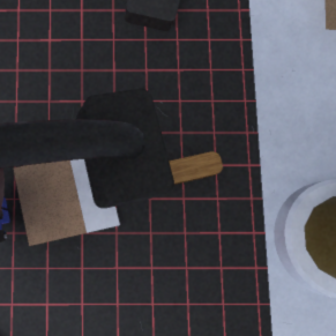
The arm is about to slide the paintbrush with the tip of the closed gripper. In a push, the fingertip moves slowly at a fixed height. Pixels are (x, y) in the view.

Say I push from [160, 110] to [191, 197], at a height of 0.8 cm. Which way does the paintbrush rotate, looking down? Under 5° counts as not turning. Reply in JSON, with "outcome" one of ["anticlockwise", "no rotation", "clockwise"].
{"outcome": "clockwise"}
